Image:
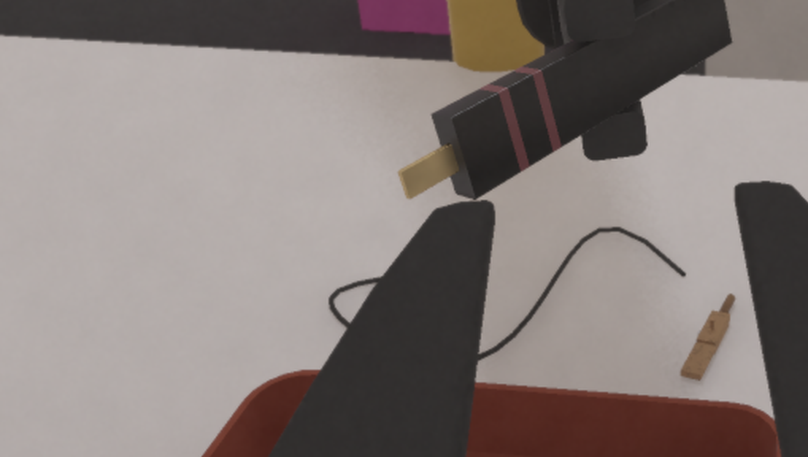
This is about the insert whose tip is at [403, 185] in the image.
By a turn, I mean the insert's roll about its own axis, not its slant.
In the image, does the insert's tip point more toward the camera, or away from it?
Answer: toward
